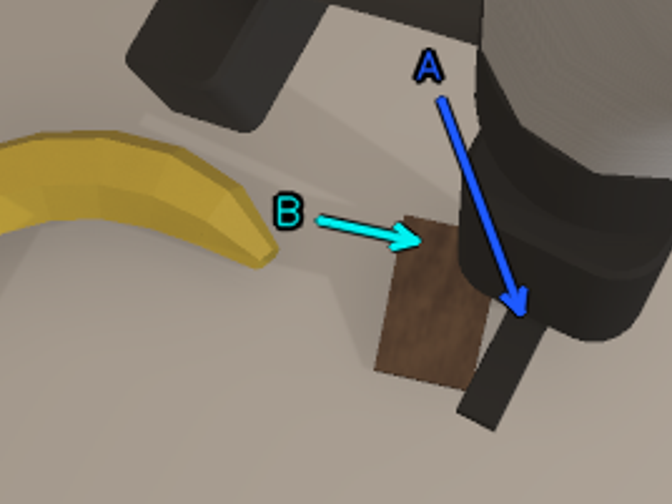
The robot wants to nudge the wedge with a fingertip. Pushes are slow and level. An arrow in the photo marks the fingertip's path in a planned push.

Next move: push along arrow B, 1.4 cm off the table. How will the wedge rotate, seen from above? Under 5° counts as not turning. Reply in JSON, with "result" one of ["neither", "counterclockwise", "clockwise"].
{"result": "clockwise"}
